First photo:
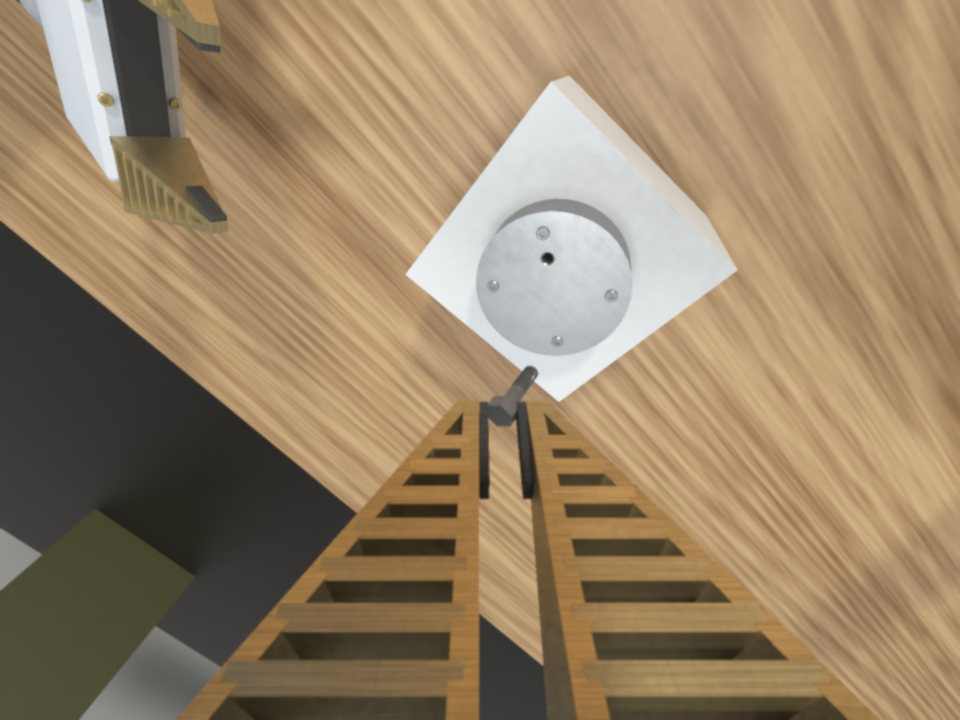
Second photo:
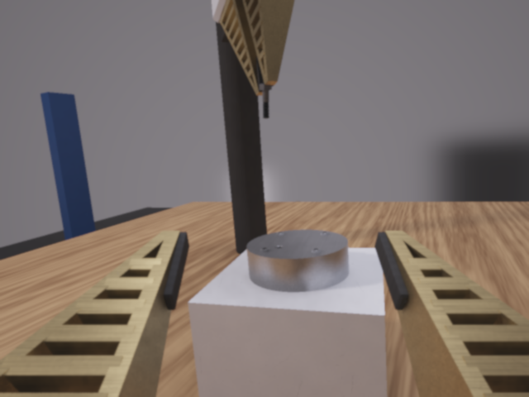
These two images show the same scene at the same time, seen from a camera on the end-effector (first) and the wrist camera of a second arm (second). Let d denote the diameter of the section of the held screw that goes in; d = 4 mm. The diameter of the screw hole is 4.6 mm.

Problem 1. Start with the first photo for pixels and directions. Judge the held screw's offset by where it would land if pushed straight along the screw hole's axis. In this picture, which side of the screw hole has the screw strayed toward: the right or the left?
It has strayed toward the right.
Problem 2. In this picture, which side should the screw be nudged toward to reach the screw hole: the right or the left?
It should be nudged toward the left.
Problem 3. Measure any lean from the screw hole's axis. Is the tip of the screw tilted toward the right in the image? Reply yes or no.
yes
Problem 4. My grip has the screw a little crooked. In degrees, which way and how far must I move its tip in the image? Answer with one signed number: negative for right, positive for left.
13.0°
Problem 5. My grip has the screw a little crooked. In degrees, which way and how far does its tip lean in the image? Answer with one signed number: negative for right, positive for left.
-13.0°
